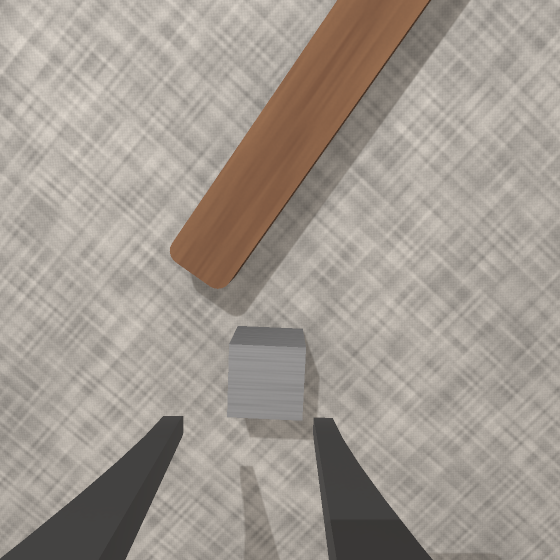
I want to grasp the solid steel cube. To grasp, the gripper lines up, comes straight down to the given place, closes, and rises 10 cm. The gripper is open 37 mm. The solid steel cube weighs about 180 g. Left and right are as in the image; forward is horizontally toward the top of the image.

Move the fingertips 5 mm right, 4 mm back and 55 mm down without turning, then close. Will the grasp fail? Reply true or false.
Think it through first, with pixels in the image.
Open fingertips: (226, 370) and (315, 371)
Their height above the table: 11 mm
Way in: clear.
The fingers overlap it by 17 mm from their tips.
Width at the pads: 28 mm
Once gripped, the pads press on it head-on.
Weight: about 180 g
Center of mass: (267, 369), 2 mm horizontally from the middle of where it's gripped
The pads can hold that.
Answer: false
